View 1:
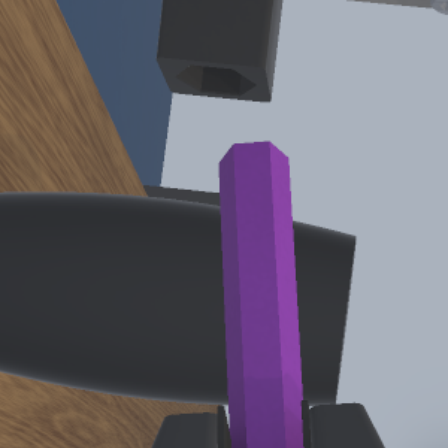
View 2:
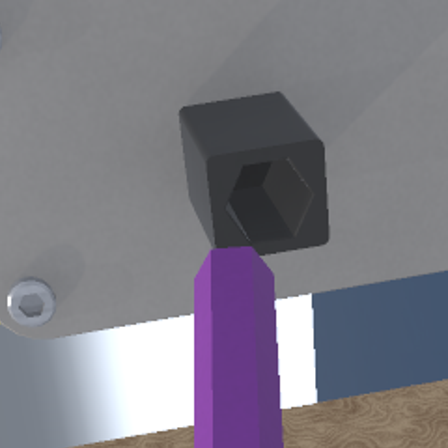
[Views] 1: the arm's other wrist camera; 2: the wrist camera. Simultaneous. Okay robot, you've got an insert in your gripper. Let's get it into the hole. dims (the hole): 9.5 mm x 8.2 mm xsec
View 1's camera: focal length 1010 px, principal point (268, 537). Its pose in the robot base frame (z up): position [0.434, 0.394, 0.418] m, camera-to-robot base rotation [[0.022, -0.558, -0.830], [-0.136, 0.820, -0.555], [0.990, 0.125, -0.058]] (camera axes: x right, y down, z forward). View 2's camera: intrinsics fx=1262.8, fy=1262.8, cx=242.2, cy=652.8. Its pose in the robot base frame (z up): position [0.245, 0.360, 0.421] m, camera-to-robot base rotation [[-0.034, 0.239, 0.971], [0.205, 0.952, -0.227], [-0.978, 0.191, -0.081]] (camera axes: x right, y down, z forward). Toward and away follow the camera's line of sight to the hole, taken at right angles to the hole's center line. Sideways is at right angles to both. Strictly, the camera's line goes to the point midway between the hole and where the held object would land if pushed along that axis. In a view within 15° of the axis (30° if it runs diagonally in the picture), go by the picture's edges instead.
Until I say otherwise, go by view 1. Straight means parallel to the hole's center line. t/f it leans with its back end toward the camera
true
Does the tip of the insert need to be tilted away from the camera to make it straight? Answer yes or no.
no
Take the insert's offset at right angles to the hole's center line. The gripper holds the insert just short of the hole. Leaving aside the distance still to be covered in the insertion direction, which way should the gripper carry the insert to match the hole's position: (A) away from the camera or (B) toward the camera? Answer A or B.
A
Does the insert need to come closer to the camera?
No.
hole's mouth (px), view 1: (215, 81)
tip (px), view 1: (253, 160)
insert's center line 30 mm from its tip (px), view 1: (265, 406)
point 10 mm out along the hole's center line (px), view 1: (206, 167)
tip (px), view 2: (233, 276)
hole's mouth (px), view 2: (269, 201)
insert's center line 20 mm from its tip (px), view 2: (237, 415)
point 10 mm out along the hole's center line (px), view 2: (289, 233)
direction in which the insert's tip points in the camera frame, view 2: [-0.02, -0.82, 0.57]
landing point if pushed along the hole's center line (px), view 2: (218, 244)
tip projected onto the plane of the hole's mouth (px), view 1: (263, 74)
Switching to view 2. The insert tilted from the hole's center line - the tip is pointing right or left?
right
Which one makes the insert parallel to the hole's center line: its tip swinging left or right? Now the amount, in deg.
left, 16 degrees
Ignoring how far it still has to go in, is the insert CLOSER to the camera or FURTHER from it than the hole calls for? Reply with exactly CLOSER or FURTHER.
FURTHER
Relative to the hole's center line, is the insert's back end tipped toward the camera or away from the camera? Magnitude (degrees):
away, 12 degrees
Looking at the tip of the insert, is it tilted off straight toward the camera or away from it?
Toward
